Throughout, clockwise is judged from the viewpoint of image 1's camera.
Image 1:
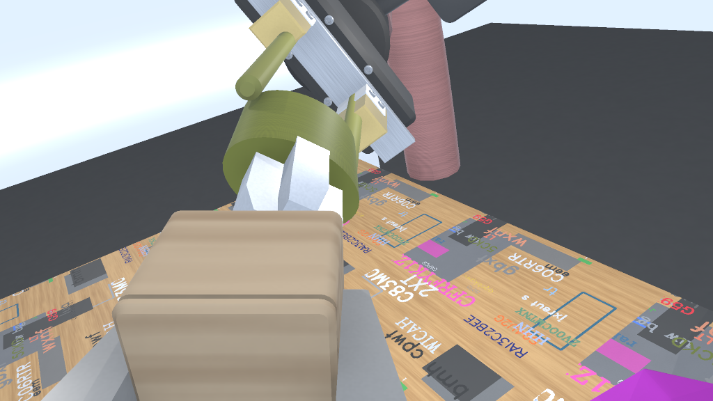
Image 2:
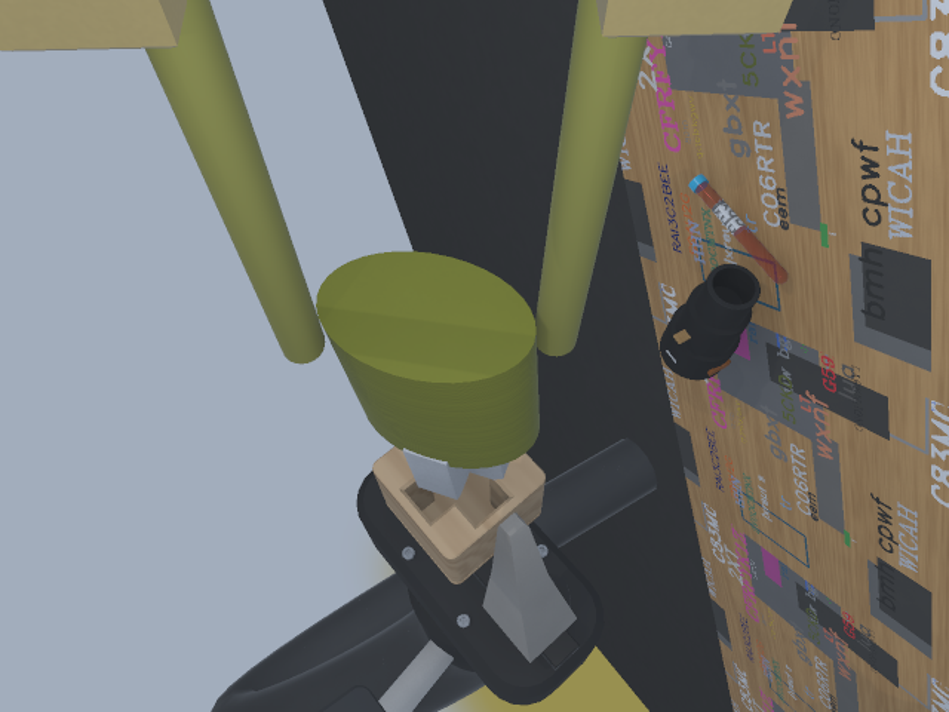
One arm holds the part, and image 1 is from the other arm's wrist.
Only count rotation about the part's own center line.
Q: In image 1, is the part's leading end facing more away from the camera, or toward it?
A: Toward
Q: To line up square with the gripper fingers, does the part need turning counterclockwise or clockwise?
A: Clockwise
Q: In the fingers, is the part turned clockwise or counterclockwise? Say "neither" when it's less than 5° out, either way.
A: Counterclockwise
